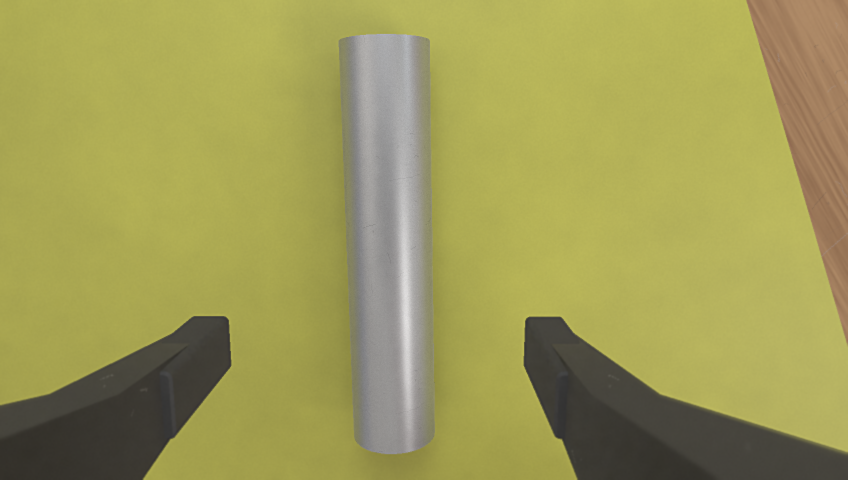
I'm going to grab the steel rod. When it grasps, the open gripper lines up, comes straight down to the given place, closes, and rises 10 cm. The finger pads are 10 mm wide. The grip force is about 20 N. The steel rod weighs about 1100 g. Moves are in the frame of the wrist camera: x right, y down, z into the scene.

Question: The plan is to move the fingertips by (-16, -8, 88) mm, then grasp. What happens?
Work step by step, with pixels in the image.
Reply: Open fingertips: (262, 281) and (444, 282)
Their height above the table: 27 mm
Way in: clear.
The fingers overlap it by 7 mm from their tips.
They meet a corner or a slope.
That's too steep for friction to hold.
Answer: It slips out as the fingers close.

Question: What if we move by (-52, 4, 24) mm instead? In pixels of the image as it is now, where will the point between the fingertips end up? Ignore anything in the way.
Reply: (196, 340)

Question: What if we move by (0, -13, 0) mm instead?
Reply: (376, 287)

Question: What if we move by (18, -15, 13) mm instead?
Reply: (451, 278)

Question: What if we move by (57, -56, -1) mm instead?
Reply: (617, 108)
